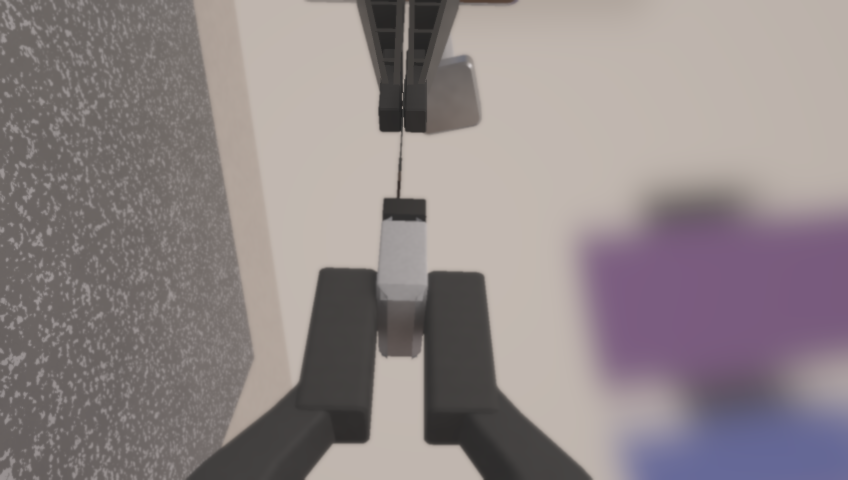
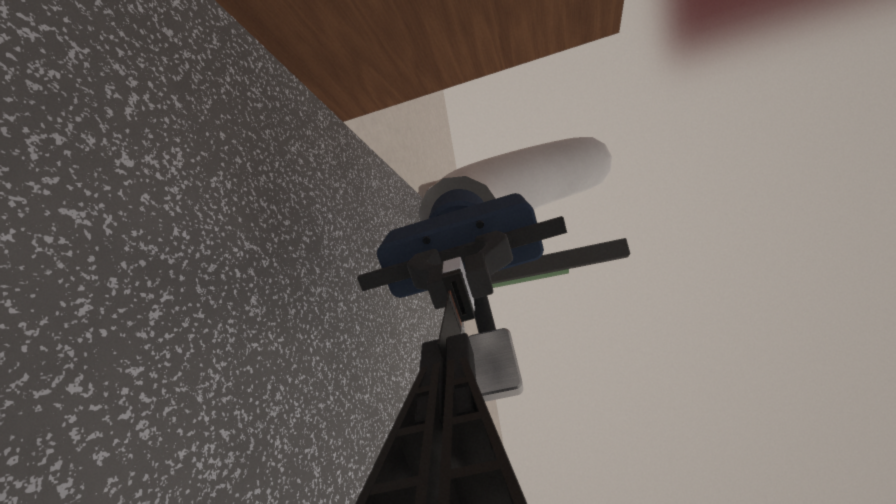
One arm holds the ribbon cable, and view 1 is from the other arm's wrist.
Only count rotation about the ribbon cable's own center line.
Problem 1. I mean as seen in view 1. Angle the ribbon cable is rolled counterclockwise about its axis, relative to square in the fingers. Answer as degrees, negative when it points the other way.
-4
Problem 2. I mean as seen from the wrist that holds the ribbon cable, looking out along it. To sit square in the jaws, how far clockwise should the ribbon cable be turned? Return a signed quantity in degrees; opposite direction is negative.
4
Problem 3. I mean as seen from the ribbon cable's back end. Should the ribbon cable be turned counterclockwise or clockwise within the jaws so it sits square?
clockwise
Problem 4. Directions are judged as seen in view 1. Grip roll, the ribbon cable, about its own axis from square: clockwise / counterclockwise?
clockwise
